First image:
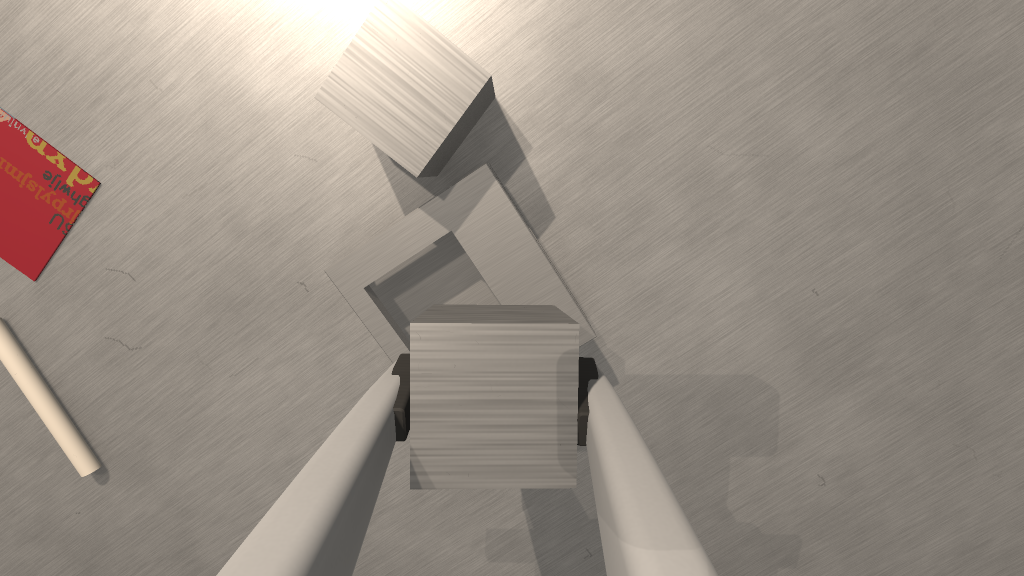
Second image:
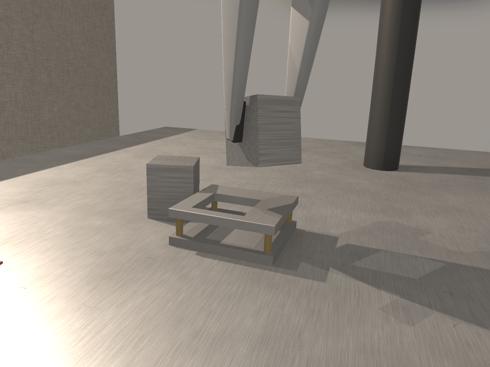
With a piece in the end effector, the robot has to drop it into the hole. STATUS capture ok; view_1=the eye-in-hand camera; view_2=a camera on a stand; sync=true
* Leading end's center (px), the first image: [493, 364]
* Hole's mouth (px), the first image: [437, 303]
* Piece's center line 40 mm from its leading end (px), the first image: [494, 398]
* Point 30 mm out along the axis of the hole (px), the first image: [424, 327]
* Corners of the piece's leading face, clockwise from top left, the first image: [433, 304], [554, 305], [552, 423], [433, 423]
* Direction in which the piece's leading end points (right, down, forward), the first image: [-0.04, -0.06, 1.00]
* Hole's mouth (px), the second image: [227, 203]
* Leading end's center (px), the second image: [263, 164]
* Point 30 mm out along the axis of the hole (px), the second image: [229, 163]
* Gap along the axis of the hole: 29.7 mm
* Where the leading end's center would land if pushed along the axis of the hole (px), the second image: [261, 203]
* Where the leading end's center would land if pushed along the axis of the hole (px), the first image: [496, 335]

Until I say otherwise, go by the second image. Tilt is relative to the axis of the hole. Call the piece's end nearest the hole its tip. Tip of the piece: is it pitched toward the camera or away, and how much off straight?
Toward, 9°

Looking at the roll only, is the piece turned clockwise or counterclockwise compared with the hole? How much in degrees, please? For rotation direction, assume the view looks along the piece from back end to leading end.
Clockwise, 34°

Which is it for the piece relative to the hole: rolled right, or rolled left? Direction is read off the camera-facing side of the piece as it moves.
Left

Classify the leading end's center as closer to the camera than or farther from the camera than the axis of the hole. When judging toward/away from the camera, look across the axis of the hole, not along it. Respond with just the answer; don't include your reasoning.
Farther

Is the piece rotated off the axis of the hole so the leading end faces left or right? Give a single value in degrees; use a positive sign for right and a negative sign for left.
4

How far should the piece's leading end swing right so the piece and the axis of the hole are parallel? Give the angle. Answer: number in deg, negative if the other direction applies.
-4

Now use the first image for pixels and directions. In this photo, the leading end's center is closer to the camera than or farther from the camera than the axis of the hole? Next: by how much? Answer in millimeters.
Farther, 5.9 mm
